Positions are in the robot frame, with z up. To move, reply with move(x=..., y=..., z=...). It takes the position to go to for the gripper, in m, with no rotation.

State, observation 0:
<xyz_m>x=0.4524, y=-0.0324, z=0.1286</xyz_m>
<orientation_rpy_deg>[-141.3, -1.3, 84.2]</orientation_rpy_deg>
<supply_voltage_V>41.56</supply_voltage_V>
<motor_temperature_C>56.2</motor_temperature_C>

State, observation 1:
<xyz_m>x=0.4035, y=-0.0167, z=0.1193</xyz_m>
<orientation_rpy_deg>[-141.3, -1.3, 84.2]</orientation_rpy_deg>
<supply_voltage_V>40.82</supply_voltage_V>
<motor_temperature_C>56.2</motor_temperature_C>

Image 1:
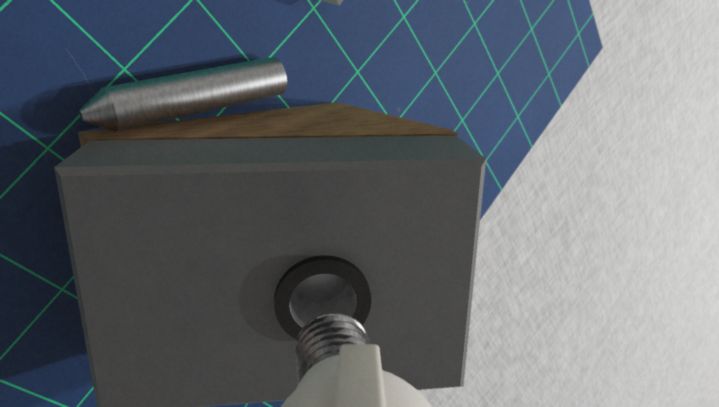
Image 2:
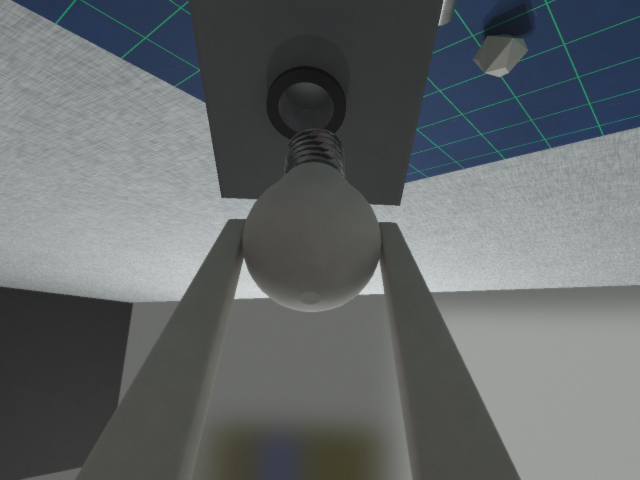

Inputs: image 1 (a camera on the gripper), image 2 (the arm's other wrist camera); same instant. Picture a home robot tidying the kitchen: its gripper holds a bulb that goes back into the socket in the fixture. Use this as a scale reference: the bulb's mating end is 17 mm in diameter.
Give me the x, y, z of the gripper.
x=0.4035, y=-0.0167, z=0.1193
